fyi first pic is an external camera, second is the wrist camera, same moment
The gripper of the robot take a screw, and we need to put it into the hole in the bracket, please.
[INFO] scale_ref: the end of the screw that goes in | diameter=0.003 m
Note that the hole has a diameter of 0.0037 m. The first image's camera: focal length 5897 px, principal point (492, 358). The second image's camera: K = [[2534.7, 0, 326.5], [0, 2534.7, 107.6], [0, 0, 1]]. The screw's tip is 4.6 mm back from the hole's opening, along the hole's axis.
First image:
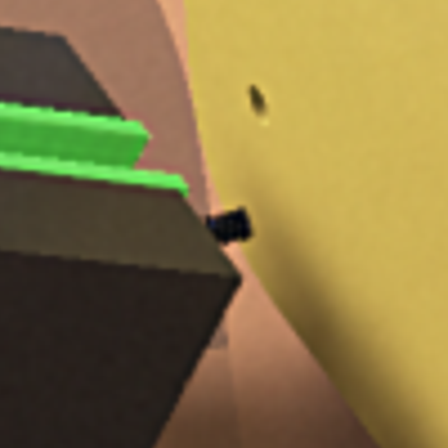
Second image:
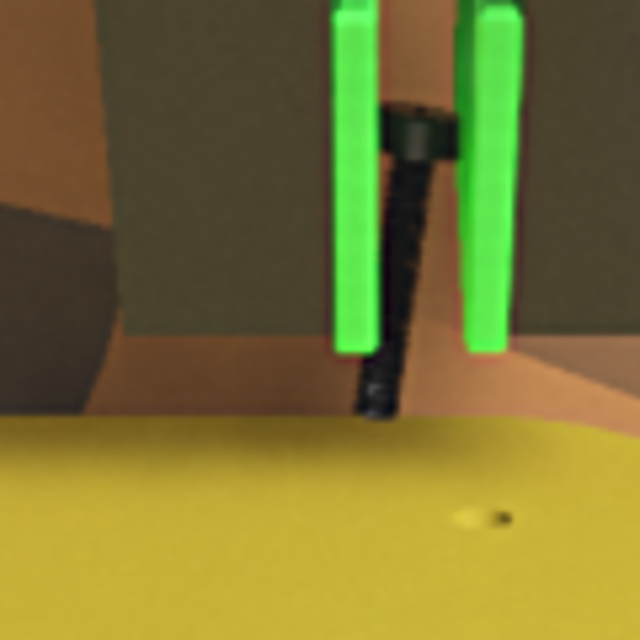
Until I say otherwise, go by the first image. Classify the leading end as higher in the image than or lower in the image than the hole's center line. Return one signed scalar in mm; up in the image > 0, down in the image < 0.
-9
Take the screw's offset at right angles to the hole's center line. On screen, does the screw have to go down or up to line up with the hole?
Up
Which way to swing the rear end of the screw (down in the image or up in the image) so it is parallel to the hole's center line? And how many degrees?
6° down
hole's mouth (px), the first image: (259, 105)
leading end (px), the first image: (247, 223)
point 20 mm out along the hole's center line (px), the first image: (45, 185)
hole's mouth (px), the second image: (480, 518)
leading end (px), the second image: (374, 414)
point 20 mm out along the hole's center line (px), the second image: (482, 186)
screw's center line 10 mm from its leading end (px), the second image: (398, 257)
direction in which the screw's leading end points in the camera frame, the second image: [-0.14, 0.98, 0.16]
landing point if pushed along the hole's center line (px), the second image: (375, 486)
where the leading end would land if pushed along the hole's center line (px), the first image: (295, 204)
